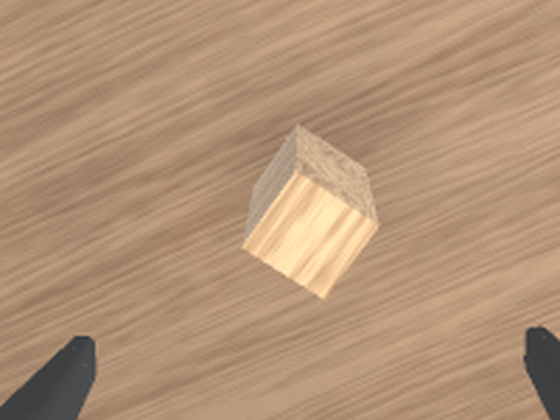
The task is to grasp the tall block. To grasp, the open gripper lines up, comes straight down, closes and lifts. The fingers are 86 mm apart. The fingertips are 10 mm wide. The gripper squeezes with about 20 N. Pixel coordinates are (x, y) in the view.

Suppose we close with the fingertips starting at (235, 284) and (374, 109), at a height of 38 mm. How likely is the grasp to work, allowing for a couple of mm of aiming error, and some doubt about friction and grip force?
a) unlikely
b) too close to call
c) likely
c
